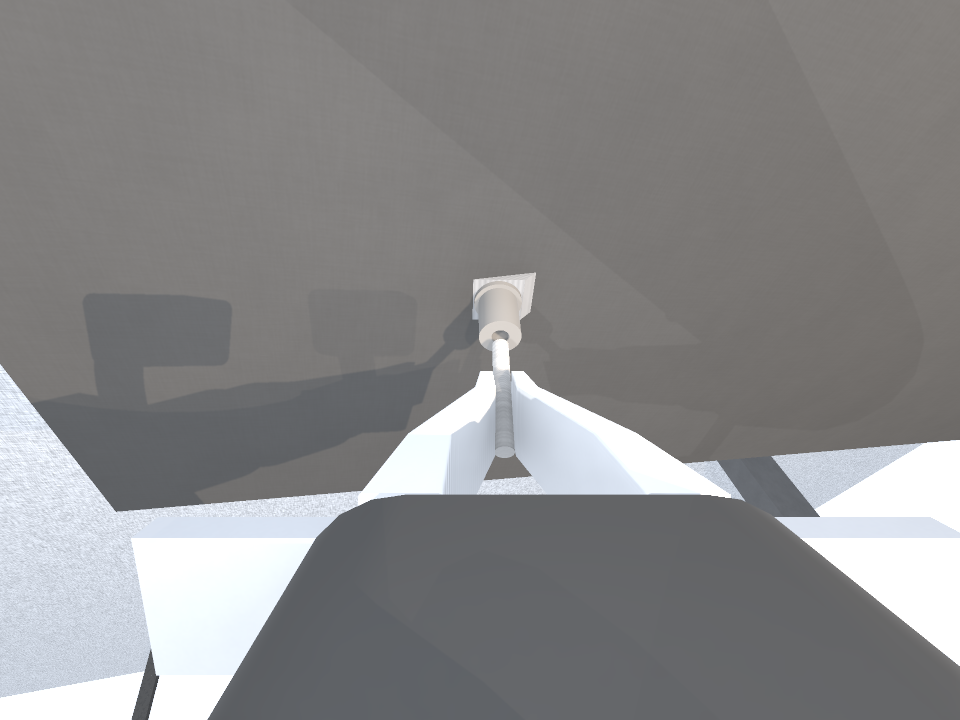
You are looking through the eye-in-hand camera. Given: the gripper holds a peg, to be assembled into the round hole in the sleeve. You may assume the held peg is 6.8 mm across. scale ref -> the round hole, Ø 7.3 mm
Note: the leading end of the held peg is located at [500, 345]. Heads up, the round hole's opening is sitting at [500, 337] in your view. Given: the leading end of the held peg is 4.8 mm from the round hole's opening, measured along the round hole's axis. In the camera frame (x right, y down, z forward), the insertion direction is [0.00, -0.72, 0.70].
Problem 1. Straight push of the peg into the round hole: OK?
Yes. It's lined up and straight, so push it straight in.
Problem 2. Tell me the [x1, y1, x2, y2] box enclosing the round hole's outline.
[491, 330, 508, 343]
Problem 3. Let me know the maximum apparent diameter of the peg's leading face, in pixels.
16
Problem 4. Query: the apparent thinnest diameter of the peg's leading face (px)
12
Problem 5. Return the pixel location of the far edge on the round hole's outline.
[500, 343]
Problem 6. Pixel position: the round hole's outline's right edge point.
[508, 336]
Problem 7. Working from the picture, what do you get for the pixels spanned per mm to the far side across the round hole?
1.7
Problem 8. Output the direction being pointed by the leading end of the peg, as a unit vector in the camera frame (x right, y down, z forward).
[0.02, -0.70, 0.72]
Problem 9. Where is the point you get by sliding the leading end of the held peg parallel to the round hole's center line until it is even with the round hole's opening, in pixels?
[499, 337]
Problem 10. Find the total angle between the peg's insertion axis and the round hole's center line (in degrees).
2
